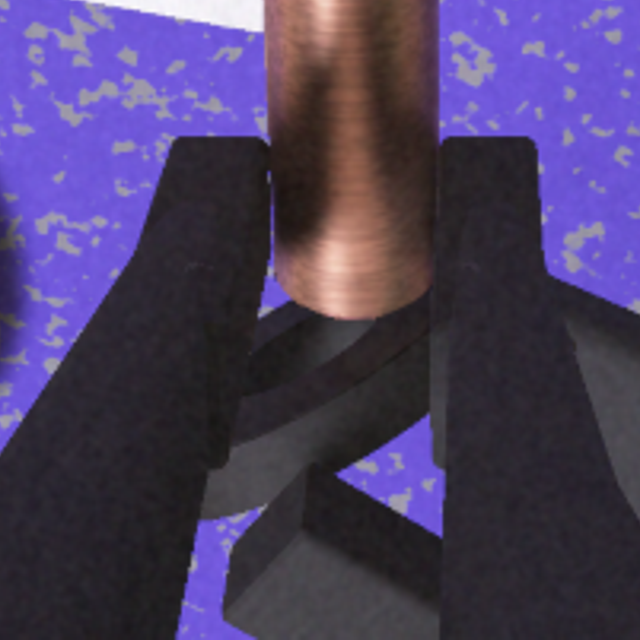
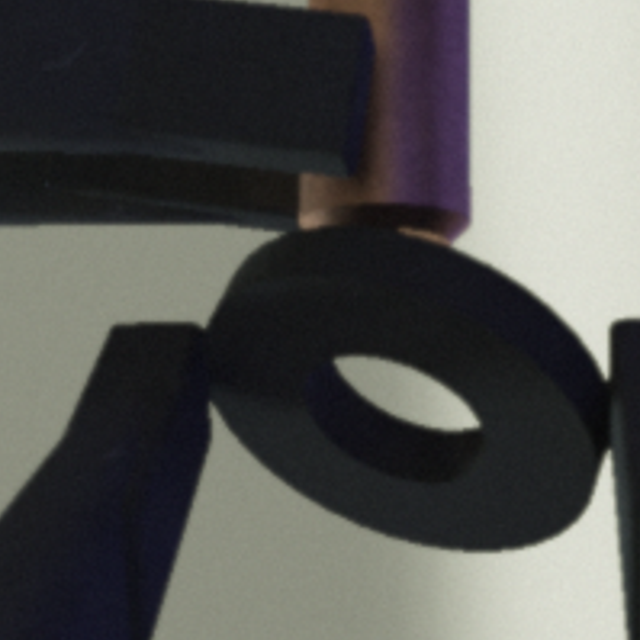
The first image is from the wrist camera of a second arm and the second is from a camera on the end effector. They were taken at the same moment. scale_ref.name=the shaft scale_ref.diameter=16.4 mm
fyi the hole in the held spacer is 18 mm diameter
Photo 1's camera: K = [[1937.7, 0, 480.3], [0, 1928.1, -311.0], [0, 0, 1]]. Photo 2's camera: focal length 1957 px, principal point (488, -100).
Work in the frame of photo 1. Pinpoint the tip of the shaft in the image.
(358, 278)
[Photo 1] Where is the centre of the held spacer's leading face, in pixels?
(304, 346)
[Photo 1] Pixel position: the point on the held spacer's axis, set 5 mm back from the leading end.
(326, 389)
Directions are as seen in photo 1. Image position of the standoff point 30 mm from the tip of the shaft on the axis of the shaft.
(364, 514)
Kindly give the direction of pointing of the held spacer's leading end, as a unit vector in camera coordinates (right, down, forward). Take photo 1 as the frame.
[-0.44, -0.90, -0.02]
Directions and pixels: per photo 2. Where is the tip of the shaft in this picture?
(385, 244)
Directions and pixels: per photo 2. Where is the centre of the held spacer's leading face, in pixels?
(417, 367)
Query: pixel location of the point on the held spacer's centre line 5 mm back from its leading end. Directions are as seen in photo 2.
(399, 409)
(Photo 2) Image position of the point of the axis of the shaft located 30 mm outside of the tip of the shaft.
(380, 578)
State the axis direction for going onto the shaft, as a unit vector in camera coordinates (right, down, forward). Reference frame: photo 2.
[-0.01, -0.92, 0.39]
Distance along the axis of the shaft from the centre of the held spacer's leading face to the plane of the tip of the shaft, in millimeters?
10.5 mm
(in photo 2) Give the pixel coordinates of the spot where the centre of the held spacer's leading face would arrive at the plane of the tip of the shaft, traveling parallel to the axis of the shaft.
(418, 258)
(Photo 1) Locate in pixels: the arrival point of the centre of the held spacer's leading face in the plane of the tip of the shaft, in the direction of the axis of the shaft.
(300, 261)
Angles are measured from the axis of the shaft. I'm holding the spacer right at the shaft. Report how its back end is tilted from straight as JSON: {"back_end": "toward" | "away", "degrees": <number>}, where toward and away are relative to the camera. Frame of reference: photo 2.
{"back_end": "toward", "degrees": 26}
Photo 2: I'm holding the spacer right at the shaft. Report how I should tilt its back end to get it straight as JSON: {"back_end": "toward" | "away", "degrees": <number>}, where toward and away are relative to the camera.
{"back_end": "away", "degrees": 26}
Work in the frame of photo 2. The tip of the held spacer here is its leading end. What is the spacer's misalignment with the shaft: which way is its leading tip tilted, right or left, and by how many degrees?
Right, 19 degrees
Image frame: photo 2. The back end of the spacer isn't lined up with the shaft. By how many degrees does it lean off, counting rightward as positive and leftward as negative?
-19°
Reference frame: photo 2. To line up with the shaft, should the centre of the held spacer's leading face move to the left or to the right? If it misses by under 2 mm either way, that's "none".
left
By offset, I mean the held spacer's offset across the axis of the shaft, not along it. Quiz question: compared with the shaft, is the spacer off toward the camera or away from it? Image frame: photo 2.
Away from it
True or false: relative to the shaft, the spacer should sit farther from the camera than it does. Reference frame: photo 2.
False
